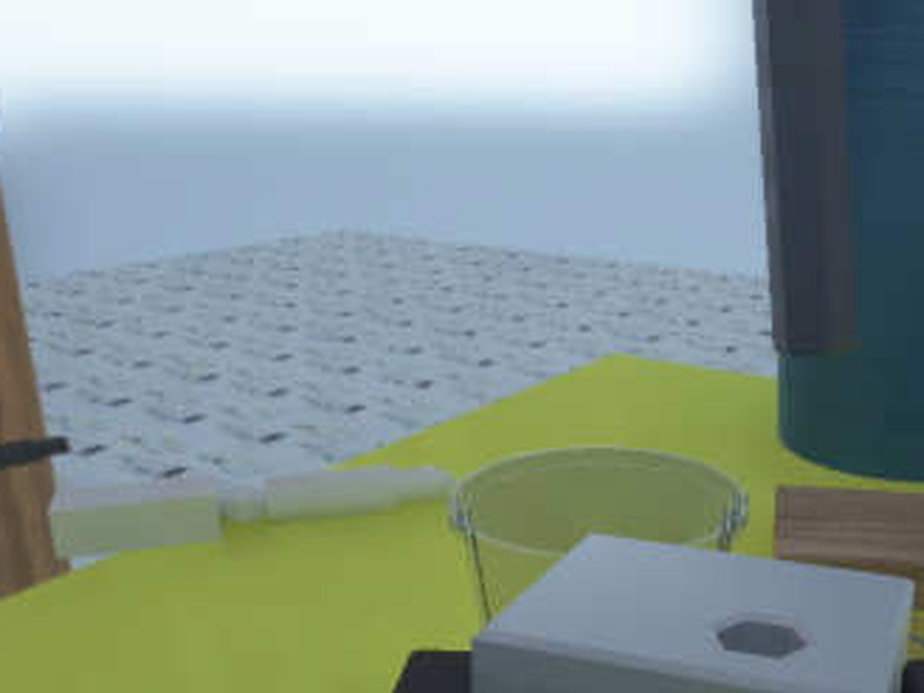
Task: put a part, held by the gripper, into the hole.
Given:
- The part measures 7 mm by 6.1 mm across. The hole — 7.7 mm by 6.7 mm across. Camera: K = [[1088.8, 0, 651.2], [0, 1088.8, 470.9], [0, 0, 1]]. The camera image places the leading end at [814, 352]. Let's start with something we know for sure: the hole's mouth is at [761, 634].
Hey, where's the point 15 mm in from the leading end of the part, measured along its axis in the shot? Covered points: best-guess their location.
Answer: [804, 166]
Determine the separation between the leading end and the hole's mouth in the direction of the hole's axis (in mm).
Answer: 22
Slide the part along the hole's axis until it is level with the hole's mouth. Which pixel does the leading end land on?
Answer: [796, 593]
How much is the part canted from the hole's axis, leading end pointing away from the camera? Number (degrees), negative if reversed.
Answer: -6
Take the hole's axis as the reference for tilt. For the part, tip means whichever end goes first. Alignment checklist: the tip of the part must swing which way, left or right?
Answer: left
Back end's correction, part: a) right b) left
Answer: a
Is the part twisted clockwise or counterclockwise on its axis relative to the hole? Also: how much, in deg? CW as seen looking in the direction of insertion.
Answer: 0 deg
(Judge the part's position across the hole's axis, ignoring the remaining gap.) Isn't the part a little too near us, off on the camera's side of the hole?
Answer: No
